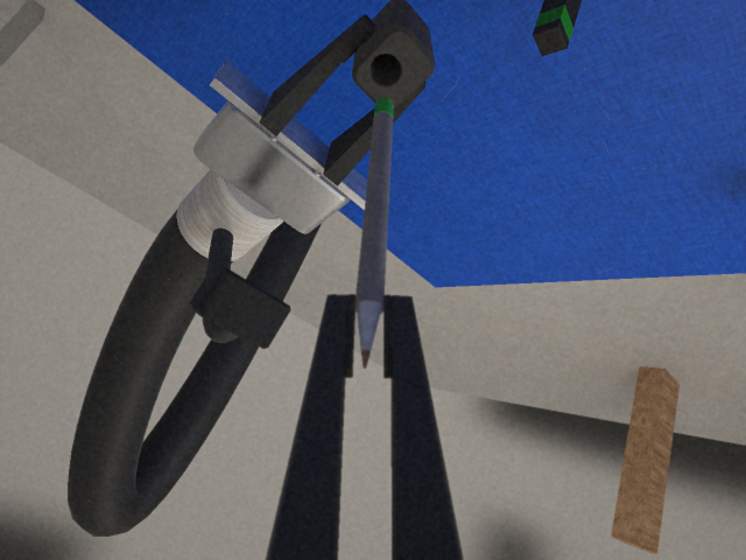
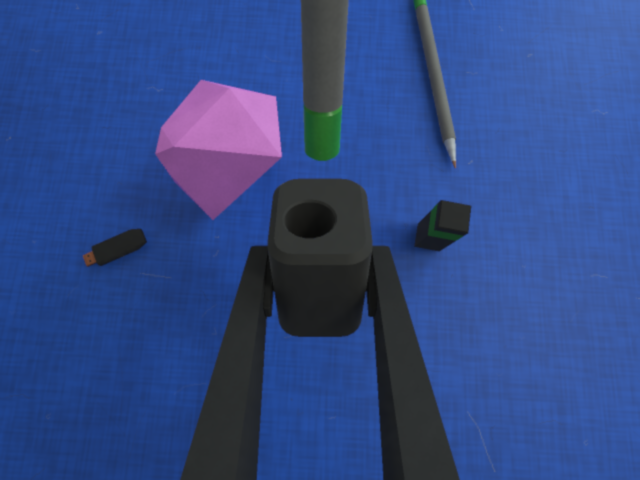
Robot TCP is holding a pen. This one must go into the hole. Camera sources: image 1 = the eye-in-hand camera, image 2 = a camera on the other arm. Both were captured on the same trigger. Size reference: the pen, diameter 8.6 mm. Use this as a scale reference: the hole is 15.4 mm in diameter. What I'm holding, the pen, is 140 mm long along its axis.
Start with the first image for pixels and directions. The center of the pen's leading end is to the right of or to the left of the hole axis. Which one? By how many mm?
0 mm
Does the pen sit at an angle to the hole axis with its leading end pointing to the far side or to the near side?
Near side
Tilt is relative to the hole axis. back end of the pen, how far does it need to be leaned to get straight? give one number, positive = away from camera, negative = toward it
-2°
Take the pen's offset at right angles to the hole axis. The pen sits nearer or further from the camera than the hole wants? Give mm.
Further, 5 mm.
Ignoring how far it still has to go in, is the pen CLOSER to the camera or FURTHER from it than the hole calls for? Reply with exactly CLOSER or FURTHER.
FURTHER
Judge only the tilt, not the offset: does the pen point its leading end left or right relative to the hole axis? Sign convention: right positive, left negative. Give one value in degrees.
1
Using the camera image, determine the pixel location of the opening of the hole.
(385, 70)
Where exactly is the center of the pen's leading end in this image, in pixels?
(384, 105)
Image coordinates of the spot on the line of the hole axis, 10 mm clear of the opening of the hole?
(385, 78)
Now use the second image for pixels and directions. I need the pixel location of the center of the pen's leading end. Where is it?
(321, 152)
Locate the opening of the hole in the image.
(309, 218)
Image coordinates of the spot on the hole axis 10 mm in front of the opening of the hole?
(309, 193)
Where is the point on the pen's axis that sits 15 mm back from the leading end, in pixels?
(322, 97)
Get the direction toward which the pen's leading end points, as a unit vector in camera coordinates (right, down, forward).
[-0.01, 0.63, 0.78]
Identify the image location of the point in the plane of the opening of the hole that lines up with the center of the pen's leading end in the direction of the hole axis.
(321, 227)
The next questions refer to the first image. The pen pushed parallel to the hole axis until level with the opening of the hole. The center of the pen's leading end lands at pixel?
(385, 80)
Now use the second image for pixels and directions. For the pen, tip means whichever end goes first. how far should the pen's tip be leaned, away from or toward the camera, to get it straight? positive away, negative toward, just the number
-3°
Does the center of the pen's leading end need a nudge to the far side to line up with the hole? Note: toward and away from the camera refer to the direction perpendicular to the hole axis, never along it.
Yes
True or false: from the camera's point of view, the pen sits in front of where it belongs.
True
